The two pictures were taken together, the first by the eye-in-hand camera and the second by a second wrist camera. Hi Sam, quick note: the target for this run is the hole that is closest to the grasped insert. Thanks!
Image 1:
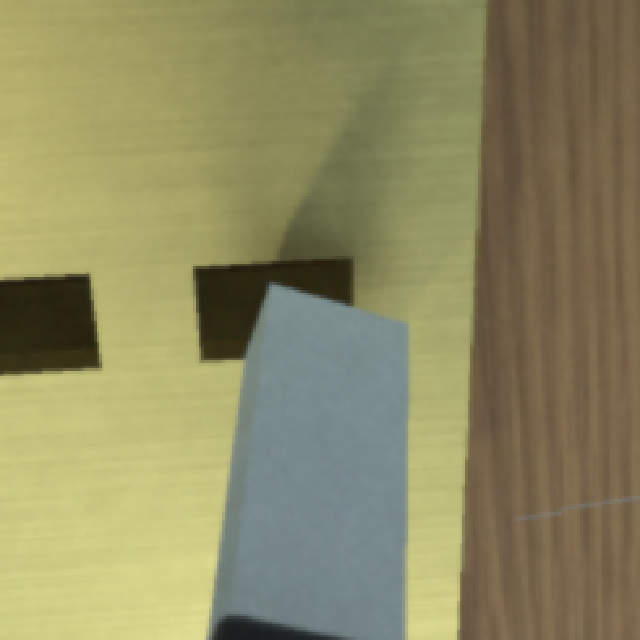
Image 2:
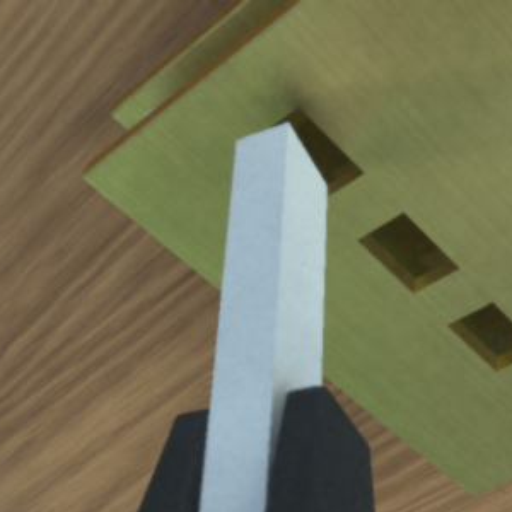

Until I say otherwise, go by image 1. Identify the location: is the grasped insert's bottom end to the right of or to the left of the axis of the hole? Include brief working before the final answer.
Tip at (326, 341), hole at (275, 310)
Gap along the axis ≈ 5.1 mm
Pushed straight in, it lands at (320, 307)
Its miss has a component of 44.7 px to the right
Scale that way ≈ 12.79 px/mm
Offset = 44.7 / 12.79 = 3.5 mm
So: right
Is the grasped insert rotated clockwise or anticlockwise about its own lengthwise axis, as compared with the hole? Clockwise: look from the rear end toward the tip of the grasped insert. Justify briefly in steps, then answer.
Across its tip, its midline runs from (257, 321) to (393, 360)
Matched to the hole, that would run from (254, 340) to (397, 341)
So it's rolled about 19° clockwise
So: clockwise
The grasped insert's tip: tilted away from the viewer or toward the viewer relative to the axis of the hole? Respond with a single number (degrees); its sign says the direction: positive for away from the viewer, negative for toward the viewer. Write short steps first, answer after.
If it were straight, the grasped insert would be seen about 32° from end-on
It's seen about 34° from end-on
Its rear end leans 34 - 32 = 2° away from the viewer, so its tip points toward the viewer
So: -2
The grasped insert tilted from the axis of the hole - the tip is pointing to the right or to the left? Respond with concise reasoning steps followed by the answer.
Tip at (326, 341)
30 mm back along its center line: (305, 612)
If it were straight, that would be at (367, 594)
The difference has a component of 64.3 px to the left
At about 16.04 px/mm, that's 64.3 / 16.04 = 4.0 mm
Its rear end leans asin(4.0 / 30) = 8° that way, so its tip points to the right
So: right
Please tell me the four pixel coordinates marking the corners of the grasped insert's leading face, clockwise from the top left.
(270, 283), (409, 323), (378, 395), (244, 358)
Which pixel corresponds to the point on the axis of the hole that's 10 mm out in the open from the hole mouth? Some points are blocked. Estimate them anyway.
(284, 379)
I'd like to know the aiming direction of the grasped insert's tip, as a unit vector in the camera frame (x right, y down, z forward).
[0.06, -0.68, 0.73]
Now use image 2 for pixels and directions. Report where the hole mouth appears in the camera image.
(308, 157)
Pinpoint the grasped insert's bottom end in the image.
(282, 163)
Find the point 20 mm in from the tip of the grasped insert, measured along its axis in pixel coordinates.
(275, 282)
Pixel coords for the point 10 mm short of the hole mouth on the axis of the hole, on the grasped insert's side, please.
(296, 207)
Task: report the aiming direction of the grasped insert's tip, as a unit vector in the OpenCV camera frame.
[-0.02, -0.83, 0.55]
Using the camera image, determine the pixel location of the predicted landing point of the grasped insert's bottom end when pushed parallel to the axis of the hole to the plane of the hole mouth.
(289, 138)
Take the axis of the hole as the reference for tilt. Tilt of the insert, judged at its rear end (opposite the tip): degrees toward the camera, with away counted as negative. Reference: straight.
-2°
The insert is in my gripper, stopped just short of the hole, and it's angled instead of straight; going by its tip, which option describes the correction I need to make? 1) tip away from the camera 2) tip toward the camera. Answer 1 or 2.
1
